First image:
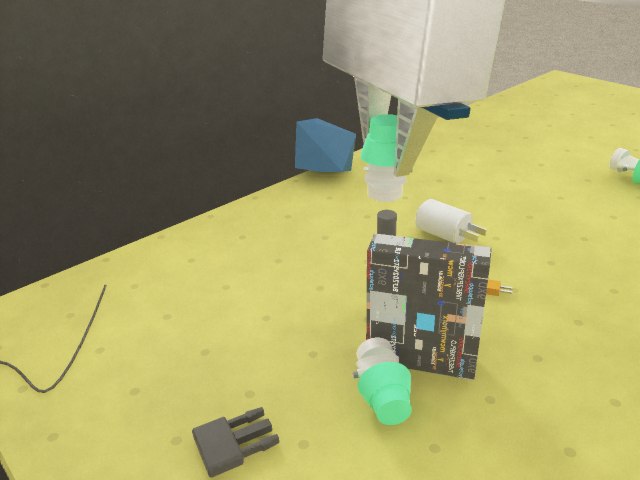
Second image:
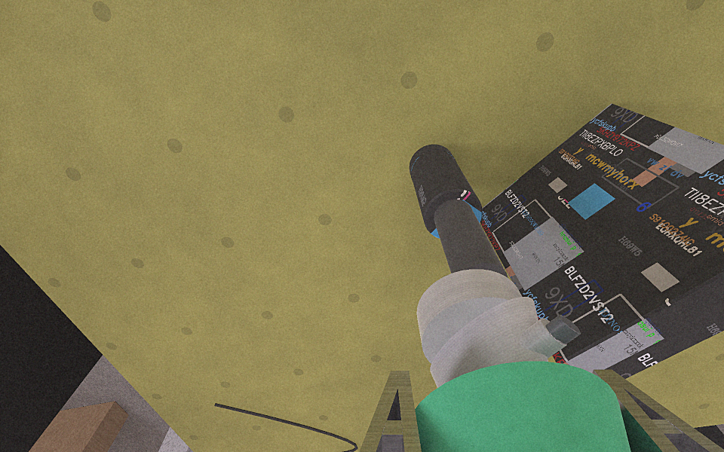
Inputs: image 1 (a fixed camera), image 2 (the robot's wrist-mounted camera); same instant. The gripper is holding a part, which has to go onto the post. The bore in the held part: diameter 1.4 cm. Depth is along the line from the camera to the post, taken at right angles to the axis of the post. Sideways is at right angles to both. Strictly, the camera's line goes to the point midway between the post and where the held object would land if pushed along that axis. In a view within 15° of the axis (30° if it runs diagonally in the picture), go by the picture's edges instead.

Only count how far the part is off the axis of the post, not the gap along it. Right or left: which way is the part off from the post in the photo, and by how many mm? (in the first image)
Left, 2 mm

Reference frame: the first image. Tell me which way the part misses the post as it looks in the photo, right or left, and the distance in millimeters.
Left, 2 millimeters

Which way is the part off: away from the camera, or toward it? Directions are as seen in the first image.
away
